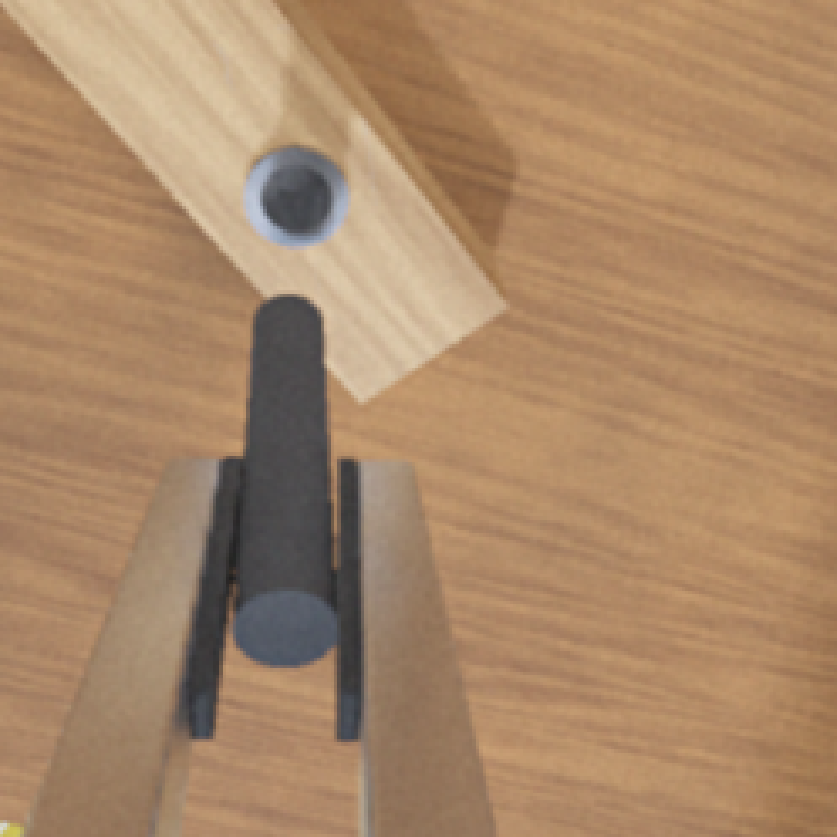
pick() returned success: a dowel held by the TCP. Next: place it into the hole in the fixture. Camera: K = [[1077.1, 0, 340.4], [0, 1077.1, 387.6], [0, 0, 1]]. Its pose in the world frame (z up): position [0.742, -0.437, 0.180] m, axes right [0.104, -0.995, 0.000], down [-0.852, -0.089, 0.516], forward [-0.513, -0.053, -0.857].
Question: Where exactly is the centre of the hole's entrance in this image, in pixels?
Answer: (296, 199)

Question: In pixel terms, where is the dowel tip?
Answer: (288, 325)

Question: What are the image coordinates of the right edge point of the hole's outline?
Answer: (332, 203)

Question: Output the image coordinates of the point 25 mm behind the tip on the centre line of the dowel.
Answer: (287, 417)

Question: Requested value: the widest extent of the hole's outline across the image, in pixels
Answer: 73

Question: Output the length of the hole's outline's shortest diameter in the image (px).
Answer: 68

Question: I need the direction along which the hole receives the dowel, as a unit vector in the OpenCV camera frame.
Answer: [0.00, -0.52, 0.86]

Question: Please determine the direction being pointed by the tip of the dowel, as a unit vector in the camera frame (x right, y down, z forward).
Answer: [-0.04, -0.53, 0.85]

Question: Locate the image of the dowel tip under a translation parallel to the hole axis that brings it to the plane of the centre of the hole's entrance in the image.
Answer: (292, 284)

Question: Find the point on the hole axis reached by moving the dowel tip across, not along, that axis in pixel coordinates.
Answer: (292, 236)

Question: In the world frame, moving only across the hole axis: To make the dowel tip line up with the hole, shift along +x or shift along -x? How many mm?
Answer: 14.4 mm +x

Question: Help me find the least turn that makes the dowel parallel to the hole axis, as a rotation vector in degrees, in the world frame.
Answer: [-2, 1, 0]

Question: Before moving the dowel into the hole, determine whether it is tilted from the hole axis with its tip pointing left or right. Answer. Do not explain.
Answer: left

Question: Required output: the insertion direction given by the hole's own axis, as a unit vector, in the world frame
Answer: [0.00, 0.00, -1.00]

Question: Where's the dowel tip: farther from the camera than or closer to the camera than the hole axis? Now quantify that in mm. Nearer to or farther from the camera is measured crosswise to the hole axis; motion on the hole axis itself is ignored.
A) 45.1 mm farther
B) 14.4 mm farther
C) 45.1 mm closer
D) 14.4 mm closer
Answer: B

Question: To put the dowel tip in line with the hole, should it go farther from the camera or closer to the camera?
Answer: closer

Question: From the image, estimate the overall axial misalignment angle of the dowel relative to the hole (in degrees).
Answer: 2
